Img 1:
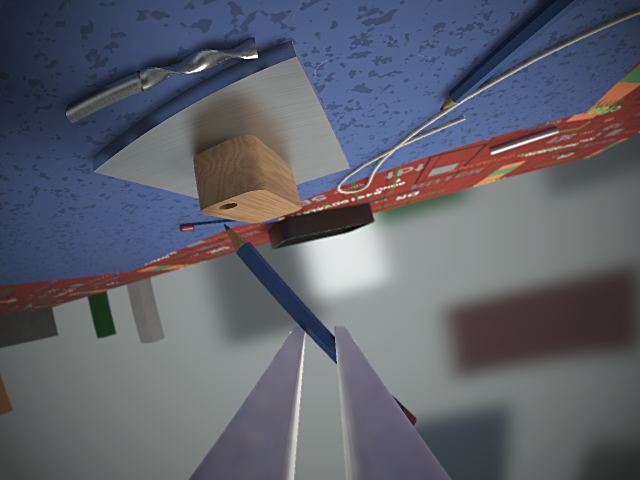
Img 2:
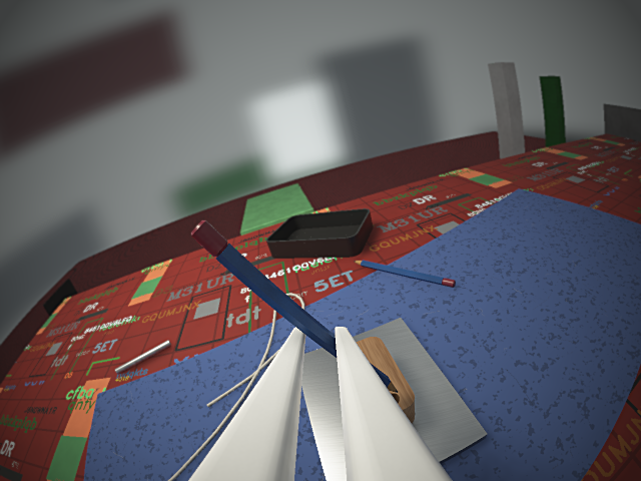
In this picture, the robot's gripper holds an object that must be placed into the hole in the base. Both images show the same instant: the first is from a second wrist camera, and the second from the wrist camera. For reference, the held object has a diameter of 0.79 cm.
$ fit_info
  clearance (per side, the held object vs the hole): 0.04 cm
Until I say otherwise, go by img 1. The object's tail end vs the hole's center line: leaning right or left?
Right
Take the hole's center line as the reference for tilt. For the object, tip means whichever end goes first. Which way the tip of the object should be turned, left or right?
It should be turned to the right.
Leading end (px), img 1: (224, 224)
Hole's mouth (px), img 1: (228, 206)
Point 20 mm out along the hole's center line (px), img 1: (237, 250)
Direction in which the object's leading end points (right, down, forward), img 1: [-0.67, -0.74, 0.05]
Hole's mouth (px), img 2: (392, 399)
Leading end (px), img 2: (397, 392)
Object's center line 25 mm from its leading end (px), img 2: (372, 373)
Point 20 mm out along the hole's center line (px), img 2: (389, 380)
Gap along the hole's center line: 7.5 mm
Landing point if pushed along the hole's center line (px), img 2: (398, 398)
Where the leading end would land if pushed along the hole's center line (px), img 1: (221, 208)
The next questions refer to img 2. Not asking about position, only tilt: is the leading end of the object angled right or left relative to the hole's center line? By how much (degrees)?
27° right
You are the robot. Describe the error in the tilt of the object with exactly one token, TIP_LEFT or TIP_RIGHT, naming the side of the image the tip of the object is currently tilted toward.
TIP_RIGHT
